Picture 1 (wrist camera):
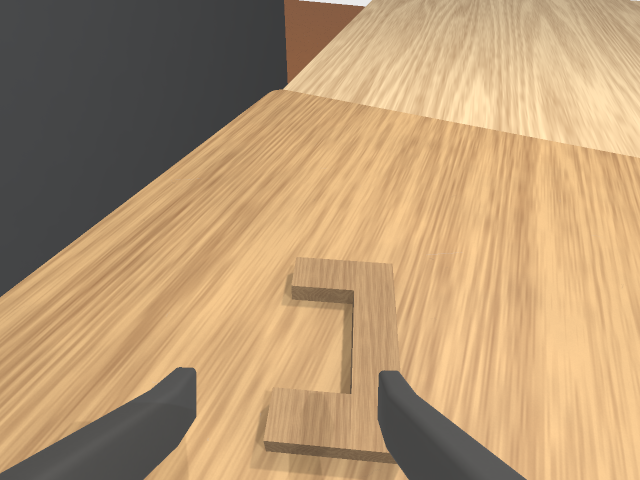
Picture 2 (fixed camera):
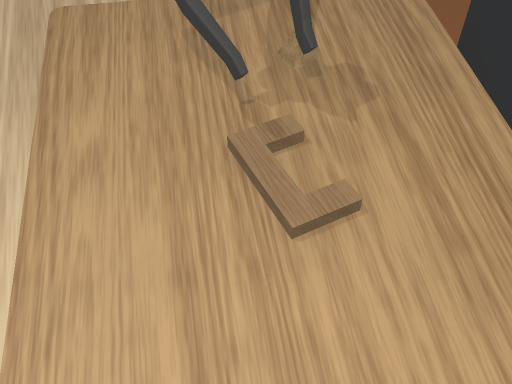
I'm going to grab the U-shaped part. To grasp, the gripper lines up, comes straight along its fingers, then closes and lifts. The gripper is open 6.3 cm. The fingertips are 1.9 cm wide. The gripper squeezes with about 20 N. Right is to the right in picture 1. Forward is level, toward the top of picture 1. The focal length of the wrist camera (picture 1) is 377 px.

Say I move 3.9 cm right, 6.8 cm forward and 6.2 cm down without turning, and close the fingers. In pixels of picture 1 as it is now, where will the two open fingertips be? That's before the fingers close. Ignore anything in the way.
(312, 327) and (418, 328)

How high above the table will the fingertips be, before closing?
1.3 cm

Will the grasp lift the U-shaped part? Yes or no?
Yes

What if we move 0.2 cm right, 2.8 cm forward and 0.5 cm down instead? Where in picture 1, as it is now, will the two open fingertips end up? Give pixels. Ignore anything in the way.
(219, 331) and (372, 334)

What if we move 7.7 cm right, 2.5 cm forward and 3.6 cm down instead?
(393, 375) and (529, 377)

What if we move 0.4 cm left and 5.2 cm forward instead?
(214, 279) and (355, 281)
